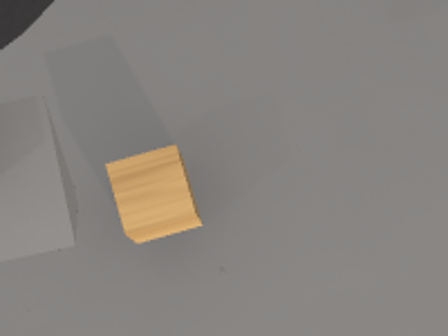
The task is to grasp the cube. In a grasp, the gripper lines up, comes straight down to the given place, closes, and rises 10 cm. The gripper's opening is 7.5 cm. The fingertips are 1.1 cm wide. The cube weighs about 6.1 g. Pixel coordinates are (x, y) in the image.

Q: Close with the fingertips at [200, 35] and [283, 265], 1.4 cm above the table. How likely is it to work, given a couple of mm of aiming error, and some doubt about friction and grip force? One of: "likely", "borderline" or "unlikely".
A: unlikely
